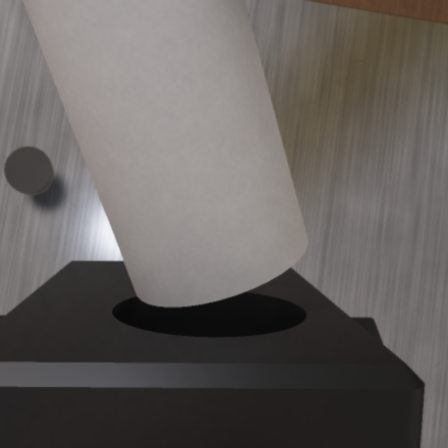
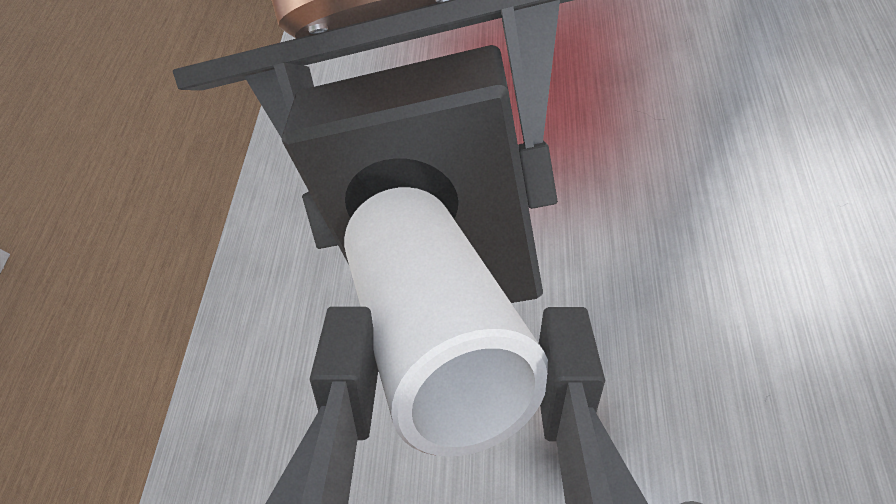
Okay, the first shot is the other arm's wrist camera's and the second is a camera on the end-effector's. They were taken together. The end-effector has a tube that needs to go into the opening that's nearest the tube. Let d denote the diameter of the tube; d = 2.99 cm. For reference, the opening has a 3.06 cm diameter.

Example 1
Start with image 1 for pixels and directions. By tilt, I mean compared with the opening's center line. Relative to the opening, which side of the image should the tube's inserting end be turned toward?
Left

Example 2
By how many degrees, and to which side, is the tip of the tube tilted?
18° to the right

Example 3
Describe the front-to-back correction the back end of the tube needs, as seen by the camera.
Leaning away from the camera

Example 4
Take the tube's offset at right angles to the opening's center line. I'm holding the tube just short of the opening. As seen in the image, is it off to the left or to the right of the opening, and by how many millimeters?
To the right, 1.7 mm

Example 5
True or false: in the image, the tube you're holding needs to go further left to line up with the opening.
True

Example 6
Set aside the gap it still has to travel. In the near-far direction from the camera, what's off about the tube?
It's too far from the camera.
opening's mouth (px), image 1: [208, 309]
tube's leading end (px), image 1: [219, 261]
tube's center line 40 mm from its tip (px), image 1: [139, 17]
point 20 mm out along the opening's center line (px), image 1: [209, 183]
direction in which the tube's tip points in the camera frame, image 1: [0.32, 0.89, 0.32]
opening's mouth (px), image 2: [402, 204]
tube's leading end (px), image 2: [400, 238]
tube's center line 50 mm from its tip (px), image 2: [455, 357]
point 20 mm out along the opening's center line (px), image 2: [399, 258]
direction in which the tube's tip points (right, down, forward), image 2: [-0.29, -0.49, 0.83]
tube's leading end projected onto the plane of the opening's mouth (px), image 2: [400, 221]
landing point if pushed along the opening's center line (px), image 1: [218, 301]

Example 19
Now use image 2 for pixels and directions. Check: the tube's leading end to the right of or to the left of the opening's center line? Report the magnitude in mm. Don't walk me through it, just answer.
left, 0.1 mm
